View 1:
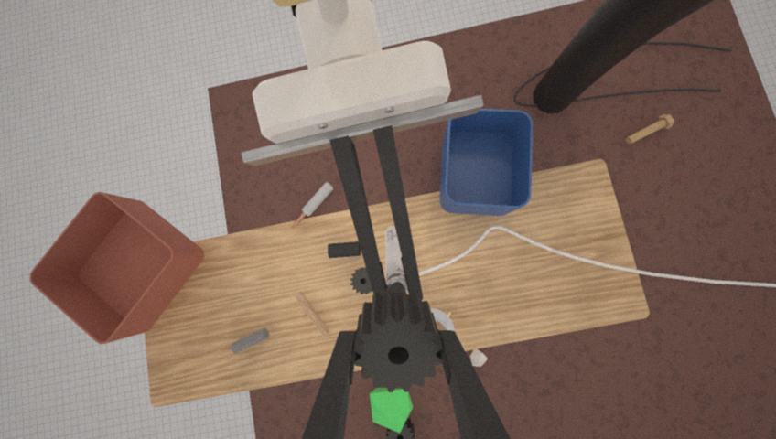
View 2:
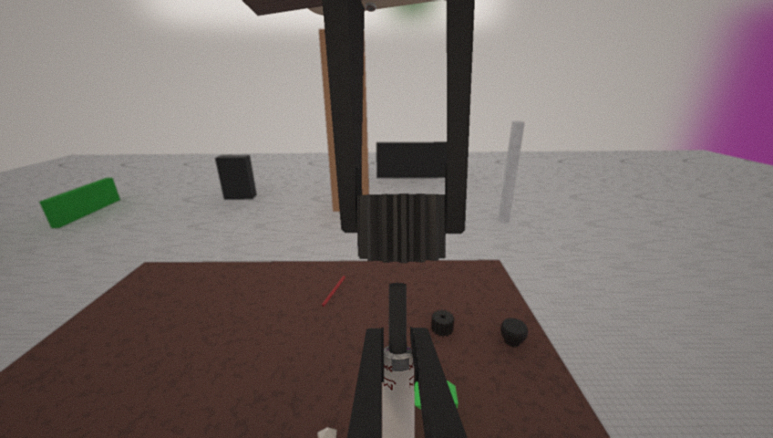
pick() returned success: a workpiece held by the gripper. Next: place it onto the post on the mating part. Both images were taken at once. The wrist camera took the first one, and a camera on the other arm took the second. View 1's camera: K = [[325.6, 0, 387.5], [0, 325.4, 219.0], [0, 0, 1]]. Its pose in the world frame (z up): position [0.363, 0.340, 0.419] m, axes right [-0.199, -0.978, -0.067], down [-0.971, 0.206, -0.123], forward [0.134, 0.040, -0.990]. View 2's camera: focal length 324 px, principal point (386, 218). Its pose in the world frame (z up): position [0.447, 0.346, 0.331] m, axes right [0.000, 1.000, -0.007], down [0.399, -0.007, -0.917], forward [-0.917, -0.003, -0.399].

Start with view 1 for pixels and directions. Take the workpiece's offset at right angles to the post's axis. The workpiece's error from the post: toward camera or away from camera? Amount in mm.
Toward camera, 2.3 mm.
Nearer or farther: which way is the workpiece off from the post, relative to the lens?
Nearer
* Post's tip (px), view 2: (397, 284)
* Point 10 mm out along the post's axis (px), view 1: (400, 323)
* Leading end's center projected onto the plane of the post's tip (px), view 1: (395, 308)
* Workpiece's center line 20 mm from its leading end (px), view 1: (398, 349)
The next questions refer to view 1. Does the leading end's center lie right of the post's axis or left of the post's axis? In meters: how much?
Left, 0.0019 m
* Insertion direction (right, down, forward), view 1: [-0.01, -0.25, 0.97]
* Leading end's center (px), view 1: (396, 321)
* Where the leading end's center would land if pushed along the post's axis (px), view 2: (401, 286)
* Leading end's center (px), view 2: (401, 256)
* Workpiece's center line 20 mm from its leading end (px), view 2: (401, 204)
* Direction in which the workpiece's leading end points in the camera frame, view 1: [-0.01, -0.25, 0.97]
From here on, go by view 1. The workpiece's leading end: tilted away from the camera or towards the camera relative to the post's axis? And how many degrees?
0°
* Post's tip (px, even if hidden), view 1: (399, 312)
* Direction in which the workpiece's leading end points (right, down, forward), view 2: [0.01, 1.00, 0.03]
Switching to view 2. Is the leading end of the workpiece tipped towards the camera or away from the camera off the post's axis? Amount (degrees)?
0°
